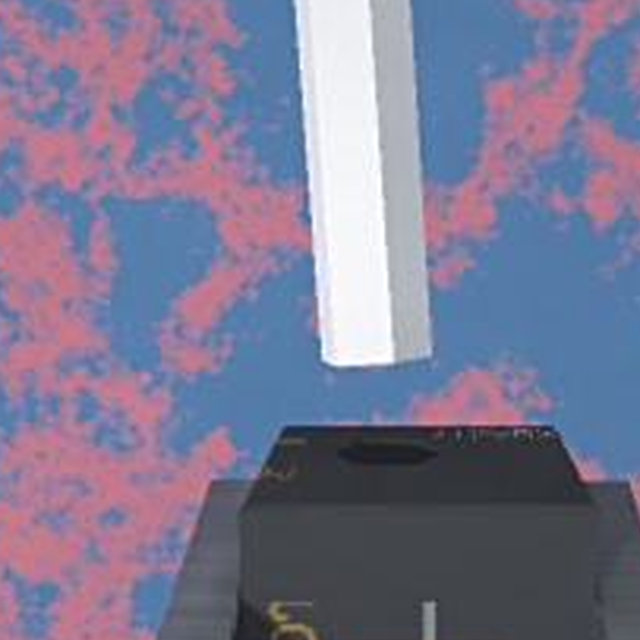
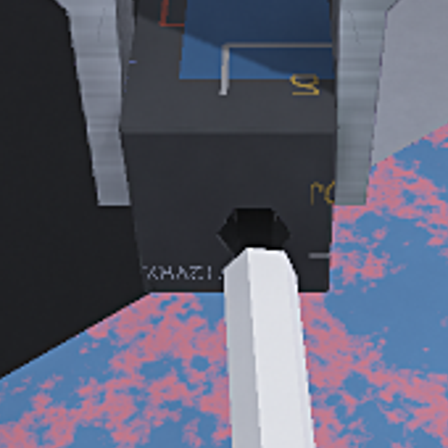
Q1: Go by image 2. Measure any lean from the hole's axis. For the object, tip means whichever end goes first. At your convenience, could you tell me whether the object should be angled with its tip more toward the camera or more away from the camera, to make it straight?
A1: Away
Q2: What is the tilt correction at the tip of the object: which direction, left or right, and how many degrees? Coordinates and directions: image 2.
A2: Right, 3.7°
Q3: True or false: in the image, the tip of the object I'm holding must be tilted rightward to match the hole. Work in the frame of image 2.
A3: True
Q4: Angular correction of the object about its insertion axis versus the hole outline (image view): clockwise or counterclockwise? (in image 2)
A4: counterclockwise
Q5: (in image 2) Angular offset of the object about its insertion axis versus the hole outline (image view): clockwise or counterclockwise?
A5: clockwise
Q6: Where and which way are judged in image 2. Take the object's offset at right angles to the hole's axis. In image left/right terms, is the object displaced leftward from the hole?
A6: No
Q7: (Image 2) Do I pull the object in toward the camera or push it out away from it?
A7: Push it out away from the camera, 1.1 mm.
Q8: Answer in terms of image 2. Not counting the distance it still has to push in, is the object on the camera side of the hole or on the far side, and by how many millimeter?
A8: On the camera side, 1.1 mm.
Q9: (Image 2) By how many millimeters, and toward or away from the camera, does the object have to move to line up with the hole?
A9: 1.1 mm away from the camera.
